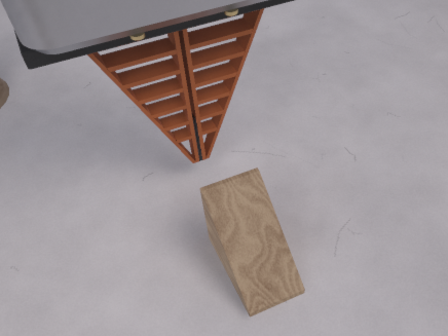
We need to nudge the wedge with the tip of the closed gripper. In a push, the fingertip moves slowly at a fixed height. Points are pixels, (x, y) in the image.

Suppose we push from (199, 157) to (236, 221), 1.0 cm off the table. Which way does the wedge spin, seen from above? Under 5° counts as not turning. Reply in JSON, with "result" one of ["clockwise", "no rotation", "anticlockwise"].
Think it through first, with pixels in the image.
In the image, it goes mostly down.
The center of mass is at (247, 238).
The push's line passes through the center of mass.
Pushing down, through the center of mass, slides it with almost no turn.
Answer: {"result": "no rotation"}
